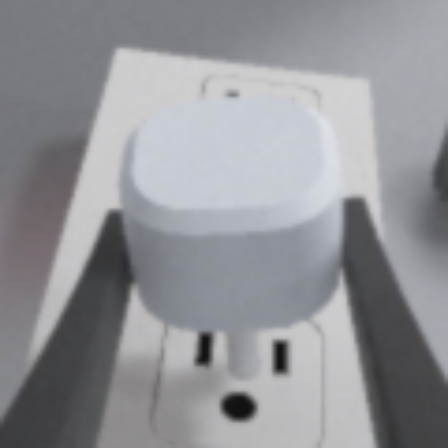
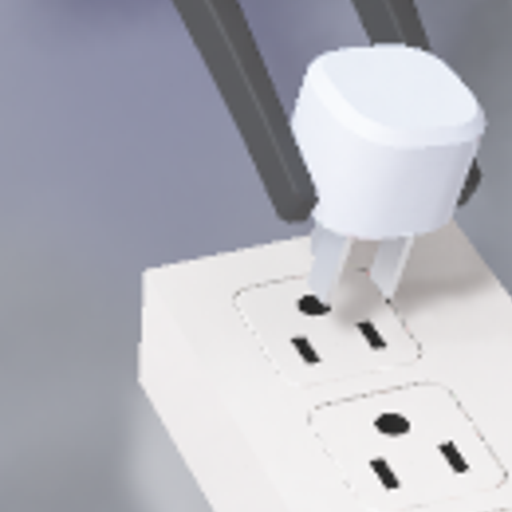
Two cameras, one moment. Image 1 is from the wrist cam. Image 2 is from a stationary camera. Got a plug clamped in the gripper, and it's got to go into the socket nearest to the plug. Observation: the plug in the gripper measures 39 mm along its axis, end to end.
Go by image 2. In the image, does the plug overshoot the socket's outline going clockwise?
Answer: No.
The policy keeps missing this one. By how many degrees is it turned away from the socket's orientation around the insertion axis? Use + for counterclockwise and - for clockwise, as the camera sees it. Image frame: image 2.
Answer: 4°
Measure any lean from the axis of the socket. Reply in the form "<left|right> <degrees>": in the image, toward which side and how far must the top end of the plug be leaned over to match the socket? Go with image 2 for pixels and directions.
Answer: left 10
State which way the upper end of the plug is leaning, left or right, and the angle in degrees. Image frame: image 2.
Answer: Right, 10 degrees
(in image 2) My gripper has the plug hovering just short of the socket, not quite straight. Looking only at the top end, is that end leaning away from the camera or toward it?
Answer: Away from the camera.
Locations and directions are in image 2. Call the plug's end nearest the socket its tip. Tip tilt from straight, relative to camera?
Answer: 3° toward the camera.
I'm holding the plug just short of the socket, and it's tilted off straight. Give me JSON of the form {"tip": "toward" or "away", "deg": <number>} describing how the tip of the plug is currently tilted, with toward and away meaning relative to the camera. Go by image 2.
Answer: {"tip": "toward", "deg": 3}
